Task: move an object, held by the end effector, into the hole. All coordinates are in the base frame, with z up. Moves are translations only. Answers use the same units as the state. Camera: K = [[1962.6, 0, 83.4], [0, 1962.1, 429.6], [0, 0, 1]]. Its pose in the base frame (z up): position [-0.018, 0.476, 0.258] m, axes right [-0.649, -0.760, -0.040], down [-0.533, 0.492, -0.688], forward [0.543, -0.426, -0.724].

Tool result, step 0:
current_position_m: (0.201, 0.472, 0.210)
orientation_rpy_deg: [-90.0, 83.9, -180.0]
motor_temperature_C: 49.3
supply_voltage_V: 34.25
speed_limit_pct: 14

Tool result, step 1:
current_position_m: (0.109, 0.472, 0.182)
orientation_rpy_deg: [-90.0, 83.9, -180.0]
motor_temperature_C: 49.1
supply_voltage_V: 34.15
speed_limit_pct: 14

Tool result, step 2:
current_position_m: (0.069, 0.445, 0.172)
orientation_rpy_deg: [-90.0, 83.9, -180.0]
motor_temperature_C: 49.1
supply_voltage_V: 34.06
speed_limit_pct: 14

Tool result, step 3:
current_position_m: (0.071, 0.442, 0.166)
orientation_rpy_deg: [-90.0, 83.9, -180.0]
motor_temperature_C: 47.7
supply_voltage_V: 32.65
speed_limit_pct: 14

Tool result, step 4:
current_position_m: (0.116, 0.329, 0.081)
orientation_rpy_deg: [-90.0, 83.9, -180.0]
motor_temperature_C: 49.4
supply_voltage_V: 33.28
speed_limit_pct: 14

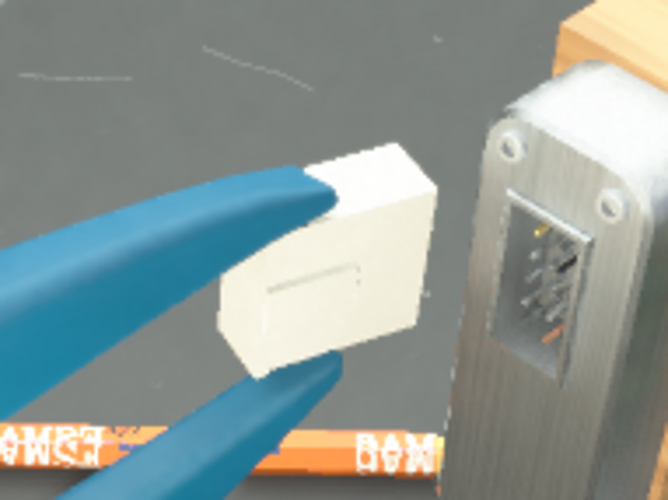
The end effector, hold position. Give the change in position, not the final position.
(0.000, 0.000, 0.000)
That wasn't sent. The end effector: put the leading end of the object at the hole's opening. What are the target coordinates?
(0.097, 0.325, 0.080)
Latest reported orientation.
[-90.0, 83.9, -180.0]
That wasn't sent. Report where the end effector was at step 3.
(0.071, 0.442, 0.166)
